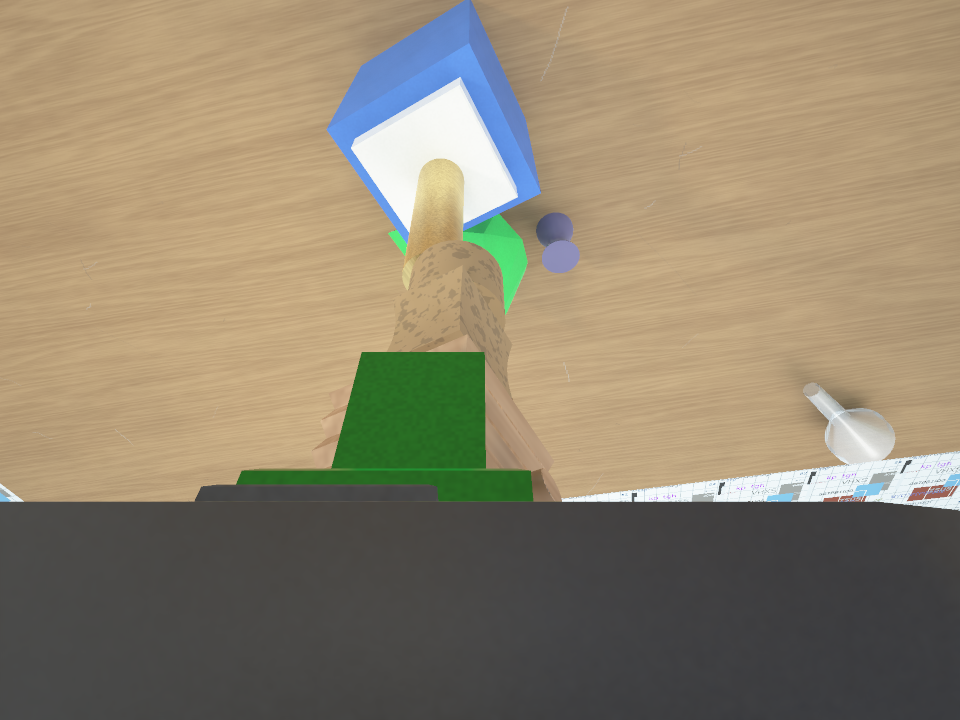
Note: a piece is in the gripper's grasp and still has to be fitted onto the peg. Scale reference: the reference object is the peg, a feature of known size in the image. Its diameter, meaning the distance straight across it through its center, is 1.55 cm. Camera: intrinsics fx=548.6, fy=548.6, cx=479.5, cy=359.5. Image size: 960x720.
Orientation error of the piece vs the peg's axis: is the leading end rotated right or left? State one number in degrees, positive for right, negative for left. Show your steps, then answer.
Leading end at [456, 281]
20 mm back along its center line: [454, 327]
If it were straight, that would be at [455, 330]
The difference has a component of 1.3 px left
At about 4.34 px/mm, that's 1.3 / 4.34 = 0.3 mm
Its tail end leans asin(0.3 / 20) = 1° that way, so its leading end points right
Final answer: 1
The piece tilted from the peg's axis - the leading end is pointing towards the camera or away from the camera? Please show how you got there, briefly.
If it were straight, the piece would be seen about 34° from end-on
It's seen about 32° from end-on
Its tail end leans 34 - 32 = 2° towards the camera, so its leading end points away from the camera
Final answer: Away
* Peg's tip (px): [432, 278]
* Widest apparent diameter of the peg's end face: 60 px
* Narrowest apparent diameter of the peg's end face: 50 px
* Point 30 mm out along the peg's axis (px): [424, 354]
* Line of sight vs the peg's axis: 34 deg
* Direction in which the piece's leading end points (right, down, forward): [0.00, -0.64, 0.77]
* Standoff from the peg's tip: 1.1 mm
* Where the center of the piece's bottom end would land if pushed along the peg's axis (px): [457, 278]
